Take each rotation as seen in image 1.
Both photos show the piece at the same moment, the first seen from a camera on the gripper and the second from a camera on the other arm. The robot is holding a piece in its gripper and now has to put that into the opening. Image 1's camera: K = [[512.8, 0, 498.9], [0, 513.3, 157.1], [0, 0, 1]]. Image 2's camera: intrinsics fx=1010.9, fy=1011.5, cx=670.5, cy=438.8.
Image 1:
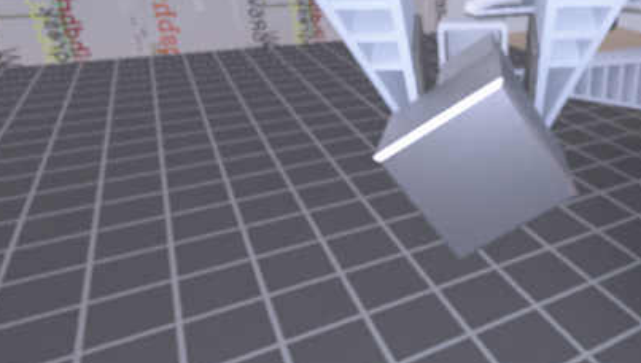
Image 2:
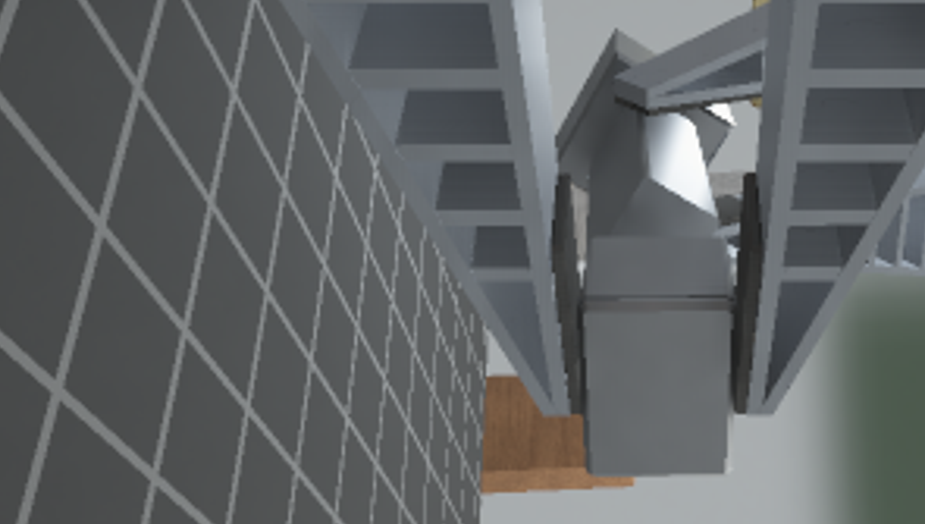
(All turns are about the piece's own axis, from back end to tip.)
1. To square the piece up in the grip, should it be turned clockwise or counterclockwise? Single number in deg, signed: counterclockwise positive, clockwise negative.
-32

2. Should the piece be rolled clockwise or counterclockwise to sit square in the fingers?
clockwise
